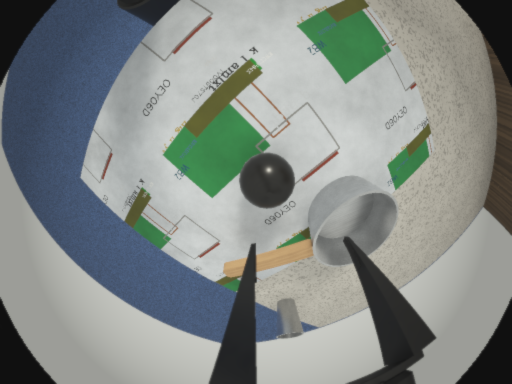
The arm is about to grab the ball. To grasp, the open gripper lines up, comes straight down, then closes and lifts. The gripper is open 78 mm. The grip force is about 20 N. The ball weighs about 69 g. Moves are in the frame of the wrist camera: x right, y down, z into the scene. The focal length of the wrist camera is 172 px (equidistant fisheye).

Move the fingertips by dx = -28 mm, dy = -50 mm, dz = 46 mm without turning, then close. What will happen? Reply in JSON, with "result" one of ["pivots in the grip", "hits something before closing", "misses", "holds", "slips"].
{"result": "holds"}

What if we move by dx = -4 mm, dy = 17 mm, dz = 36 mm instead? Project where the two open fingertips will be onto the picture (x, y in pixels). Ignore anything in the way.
(252, 250) and (323, 245)

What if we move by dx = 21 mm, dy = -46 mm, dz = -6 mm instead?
(283, 188) and (367, 186)
